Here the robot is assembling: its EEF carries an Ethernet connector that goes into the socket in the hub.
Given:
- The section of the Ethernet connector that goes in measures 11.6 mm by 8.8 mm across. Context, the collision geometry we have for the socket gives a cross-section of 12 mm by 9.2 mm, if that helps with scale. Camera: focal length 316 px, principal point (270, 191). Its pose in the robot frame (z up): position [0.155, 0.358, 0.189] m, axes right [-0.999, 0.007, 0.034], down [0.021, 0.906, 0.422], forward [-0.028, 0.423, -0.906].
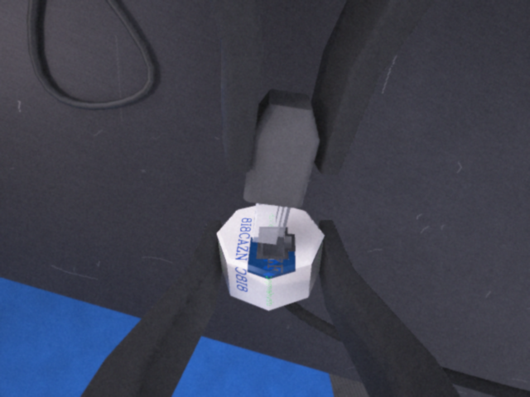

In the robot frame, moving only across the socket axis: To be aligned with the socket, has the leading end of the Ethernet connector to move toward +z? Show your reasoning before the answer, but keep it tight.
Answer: Move to the right ≈ 2.5 mm, along [-1.00, 0.00, 0.03]
Move further from the camera ≈ 1.8 mm, along [-0.03, -0.16, -0.99]
z: 2.5 × 0.03 + 1.8 × -0.99 = -1.7 mm
So: no

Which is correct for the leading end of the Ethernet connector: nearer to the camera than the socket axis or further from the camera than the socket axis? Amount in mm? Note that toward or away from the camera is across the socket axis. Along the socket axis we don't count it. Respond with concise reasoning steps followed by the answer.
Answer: Tip at (264, 229), socket at (272, 242)
Gap along the axis ≈ 6.7 mm
Pushed straight in, it lands at (264, 246)
Its miss has a component of 4.1 px nearer to the camera
Scale that way ≈ 2.28 px/mm
Offset = 4.1 / 2.28 = 1.8 mm
So: nearer, 1.8 mm

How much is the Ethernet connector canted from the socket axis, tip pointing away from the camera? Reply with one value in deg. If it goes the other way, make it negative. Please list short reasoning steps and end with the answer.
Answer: Tip at (264, 229)
30 mm back along its center line: (282, 137)
If it were straight, that would be at (262, 134)
The difference has a component of 1.7 px nearer to the camera
At about 1.74 px/mm, that's 1.7 / 1.74 = 1.0 mm
Its tail end leans asin(1.0 / 30) = 2° that way, so its tip points further from the camera
So: 2

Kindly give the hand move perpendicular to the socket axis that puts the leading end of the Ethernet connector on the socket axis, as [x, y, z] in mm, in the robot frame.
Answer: [-2.6, -0.3, -1.7]

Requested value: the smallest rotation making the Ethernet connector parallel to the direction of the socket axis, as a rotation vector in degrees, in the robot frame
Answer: [2, 1, 9]

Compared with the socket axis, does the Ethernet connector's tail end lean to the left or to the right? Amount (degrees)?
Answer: right, 9 deg

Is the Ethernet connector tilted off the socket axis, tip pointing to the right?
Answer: no

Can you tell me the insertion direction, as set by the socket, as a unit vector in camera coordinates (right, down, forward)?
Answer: [0.00, 0.83, 0.56]

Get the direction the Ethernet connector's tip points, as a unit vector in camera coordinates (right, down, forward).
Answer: [-0.15, 0.80, 0.58]
